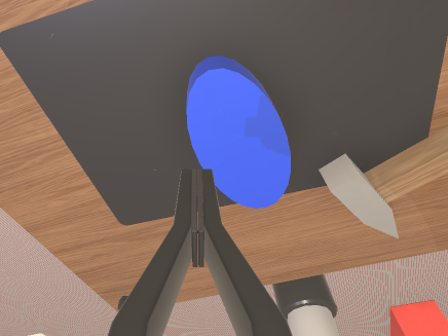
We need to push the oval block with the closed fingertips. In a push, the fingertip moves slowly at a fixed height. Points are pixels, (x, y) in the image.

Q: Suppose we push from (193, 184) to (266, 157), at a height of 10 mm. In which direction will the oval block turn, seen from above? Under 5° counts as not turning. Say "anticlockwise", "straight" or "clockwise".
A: anticlockwise
